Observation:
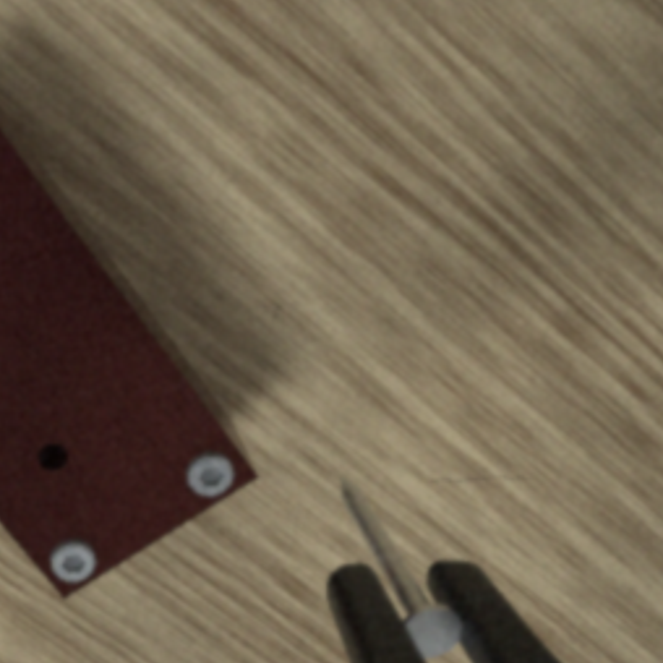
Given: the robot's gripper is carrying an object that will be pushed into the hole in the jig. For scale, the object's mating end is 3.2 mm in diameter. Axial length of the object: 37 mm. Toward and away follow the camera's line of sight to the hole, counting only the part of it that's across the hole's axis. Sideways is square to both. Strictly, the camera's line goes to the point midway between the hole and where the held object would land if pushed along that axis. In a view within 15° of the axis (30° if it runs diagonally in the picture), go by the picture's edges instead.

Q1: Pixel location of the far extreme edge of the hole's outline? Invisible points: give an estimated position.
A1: [58, 469]
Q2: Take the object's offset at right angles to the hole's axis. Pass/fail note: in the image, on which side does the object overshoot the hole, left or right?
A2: Right
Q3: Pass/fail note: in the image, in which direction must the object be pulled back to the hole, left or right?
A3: Left
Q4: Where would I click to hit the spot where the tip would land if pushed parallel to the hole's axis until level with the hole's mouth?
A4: [332, 463]
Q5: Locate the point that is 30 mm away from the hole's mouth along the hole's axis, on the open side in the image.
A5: [71, 561]
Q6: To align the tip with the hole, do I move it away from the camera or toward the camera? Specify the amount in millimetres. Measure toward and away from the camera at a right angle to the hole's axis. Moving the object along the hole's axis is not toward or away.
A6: Toward, 17.3 mm
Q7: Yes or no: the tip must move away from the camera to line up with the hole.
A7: No
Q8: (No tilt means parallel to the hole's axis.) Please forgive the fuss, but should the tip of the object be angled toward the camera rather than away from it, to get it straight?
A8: No
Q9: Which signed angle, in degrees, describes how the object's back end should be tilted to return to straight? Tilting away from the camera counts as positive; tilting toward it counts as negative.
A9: -2°
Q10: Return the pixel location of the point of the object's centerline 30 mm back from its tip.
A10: [411, 597]
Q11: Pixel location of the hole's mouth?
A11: [53, 457]
